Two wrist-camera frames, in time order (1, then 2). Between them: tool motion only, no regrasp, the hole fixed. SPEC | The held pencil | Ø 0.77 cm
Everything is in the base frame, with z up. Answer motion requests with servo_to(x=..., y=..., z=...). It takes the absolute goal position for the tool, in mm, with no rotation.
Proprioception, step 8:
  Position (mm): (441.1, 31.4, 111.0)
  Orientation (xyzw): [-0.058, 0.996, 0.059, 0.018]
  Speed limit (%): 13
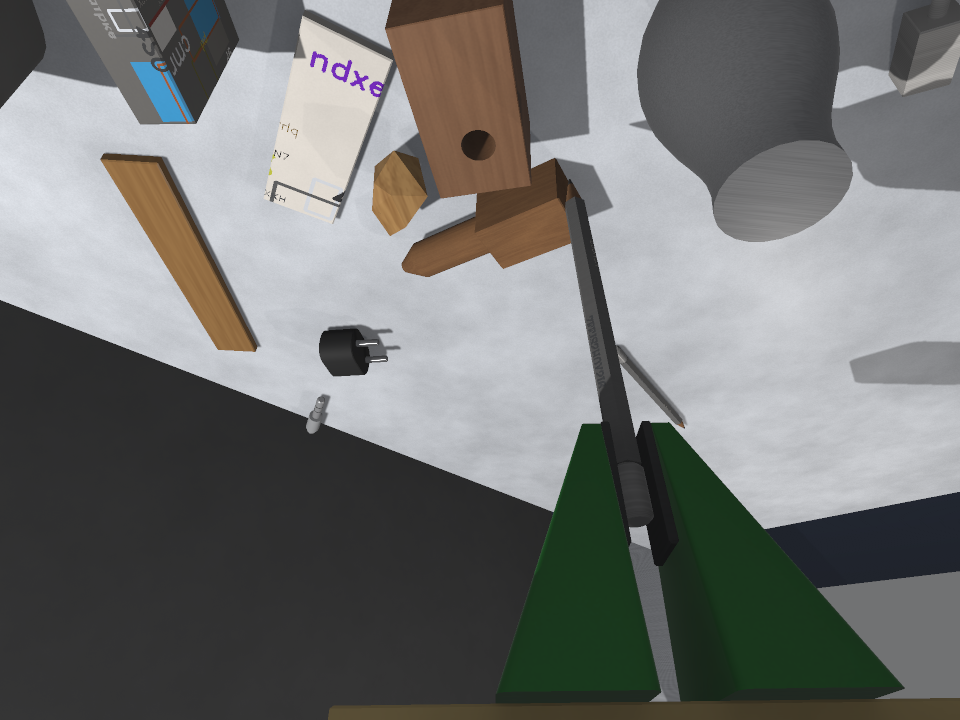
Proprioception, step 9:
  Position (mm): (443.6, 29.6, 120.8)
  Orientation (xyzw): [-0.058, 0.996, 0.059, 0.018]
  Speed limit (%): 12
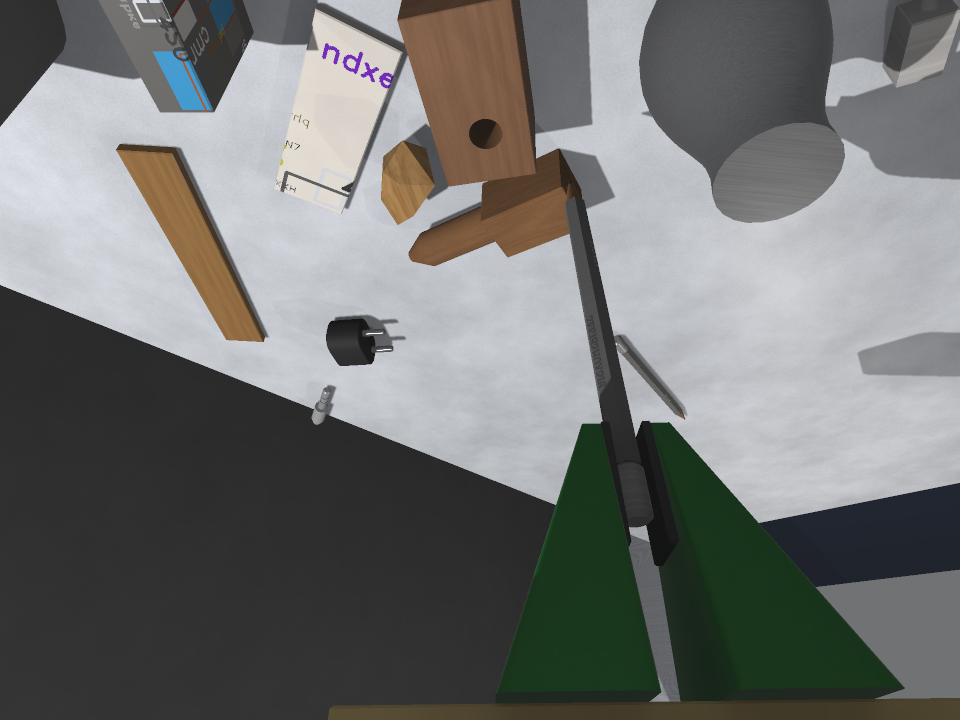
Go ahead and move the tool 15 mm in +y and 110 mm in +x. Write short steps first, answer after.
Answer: Now at (443.6, 29.6, 120.8)
Move by (110.0, 15.0, 0.0)
x: 443.6 + 110.0 = 553.6
y: 29.6 + 15.0 = 44.6
z: 120.8 + 0.0 = 120.8
Answer: servo_to(x=553.6, y=44.6, z=120.8)
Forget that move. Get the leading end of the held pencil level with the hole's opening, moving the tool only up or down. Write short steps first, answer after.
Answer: Now at (443.6, 29.6, 120.8)
Move by (0.0, 0.0, -11.9)
x: 443.6 + 0.0 = 443.6
y: 29.6 + 0.0 = 29.6
z: 120.8 - 11.9 = 108.9
Answer: servo_to(x=443.6, y=29.6, z=108.9)
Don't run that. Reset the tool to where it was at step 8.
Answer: servo_to(x=441.1, y=31.4, z=111.0)
